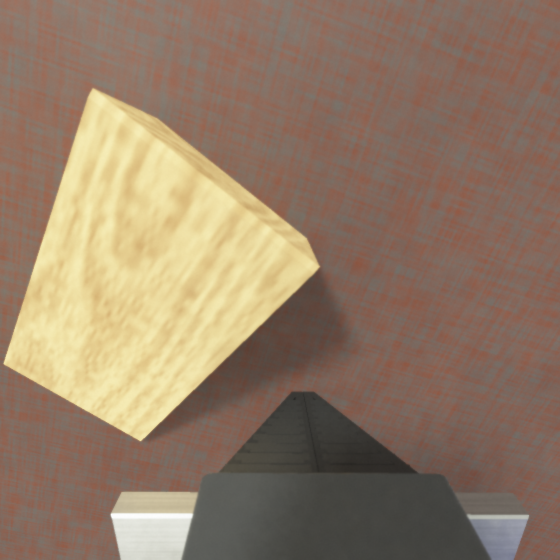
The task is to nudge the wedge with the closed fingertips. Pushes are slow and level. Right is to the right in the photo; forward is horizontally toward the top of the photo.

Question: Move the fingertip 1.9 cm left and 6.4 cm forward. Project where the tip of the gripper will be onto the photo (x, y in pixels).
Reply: [245, 227]

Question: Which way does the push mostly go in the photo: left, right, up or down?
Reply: up

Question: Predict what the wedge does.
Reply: It slides, and turns counterclockwise by about 30° (seen from above).
